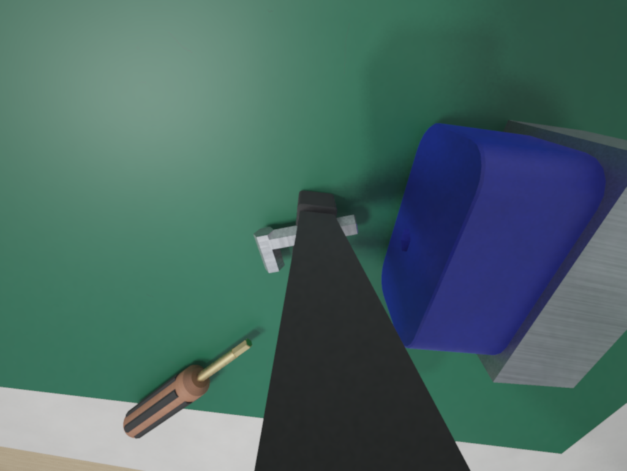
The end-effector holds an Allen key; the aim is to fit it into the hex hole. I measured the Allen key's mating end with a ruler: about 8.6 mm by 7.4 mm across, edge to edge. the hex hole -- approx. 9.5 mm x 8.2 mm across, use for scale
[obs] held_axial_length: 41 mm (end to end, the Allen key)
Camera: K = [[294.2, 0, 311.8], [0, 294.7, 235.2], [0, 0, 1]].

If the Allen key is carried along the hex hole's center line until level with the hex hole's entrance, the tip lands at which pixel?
(398,228)
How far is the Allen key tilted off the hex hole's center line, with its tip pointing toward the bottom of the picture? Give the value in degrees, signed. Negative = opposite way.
-17
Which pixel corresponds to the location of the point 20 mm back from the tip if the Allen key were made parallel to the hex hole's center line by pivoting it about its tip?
(305,218)
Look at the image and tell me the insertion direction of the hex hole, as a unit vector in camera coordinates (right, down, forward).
[0.99, 0.10, 0.07]
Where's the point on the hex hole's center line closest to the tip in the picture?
(360,235)
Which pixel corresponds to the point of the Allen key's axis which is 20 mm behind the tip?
(306,233)
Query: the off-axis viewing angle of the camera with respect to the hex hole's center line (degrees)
68°
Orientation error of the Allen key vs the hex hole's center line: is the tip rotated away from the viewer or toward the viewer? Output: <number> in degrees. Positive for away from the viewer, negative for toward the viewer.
-10
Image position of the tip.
(356,224)
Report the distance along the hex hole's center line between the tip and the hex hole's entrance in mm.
16.8 mm
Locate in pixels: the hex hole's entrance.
(405,240)
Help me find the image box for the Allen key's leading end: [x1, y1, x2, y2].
[355, 215, 358, 232]
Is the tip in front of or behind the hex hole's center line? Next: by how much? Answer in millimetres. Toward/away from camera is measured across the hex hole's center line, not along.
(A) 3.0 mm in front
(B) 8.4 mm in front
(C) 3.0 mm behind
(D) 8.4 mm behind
D
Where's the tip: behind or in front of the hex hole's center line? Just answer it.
Behind
